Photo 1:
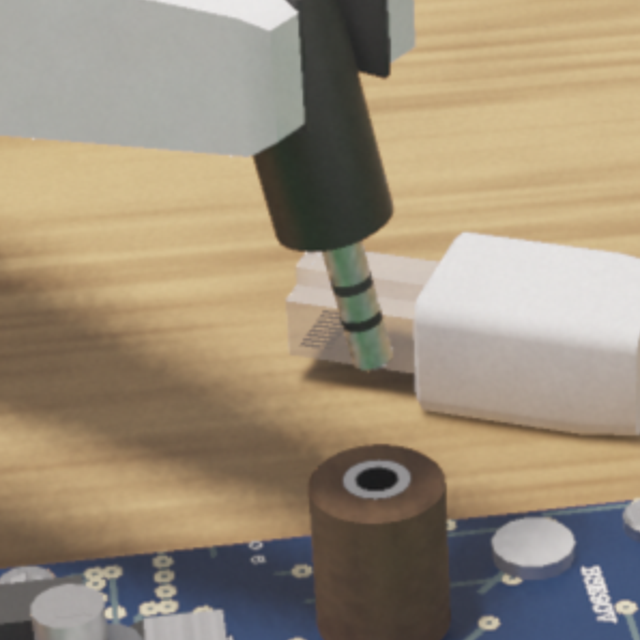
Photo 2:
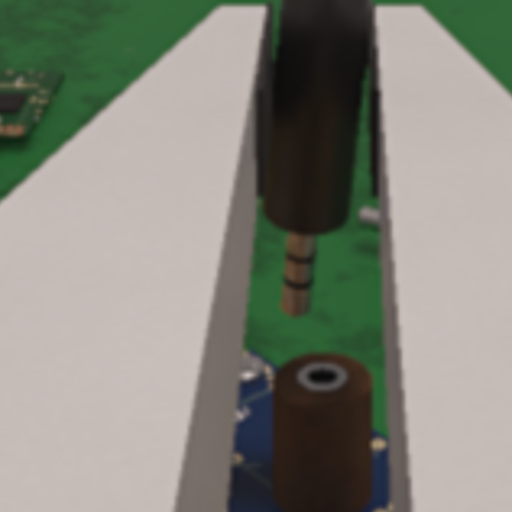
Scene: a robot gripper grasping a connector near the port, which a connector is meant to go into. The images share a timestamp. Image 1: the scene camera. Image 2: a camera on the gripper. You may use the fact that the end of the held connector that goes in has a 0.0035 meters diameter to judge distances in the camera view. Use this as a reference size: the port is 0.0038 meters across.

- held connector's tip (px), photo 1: (374, 363)
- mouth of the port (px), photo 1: (376, 479)
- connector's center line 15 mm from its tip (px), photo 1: (331, 210)
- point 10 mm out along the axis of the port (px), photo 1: (371, 380)
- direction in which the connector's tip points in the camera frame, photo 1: [0.20, 0.83, 0.52]
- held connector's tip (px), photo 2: (295, 310)
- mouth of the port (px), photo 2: (322, 376)
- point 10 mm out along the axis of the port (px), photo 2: (322, 298)
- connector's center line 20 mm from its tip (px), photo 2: (310, 163)
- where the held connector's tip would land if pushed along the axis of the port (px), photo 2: (295, 385)
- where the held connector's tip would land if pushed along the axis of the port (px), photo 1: (379, 456)

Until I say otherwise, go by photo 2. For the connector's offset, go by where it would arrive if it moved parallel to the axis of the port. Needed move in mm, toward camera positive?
-2 mm

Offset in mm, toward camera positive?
2 mm

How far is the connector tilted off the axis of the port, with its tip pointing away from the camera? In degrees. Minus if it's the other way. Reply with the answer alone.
9.8

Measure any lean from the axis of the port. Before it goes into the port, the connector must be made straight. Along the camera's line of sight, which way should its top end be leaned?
Away from the camera

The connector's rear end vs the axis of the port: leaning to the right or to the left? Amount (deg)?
5.2° right

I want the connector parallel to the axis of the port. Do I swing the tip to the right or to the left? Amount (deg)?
5.2° right
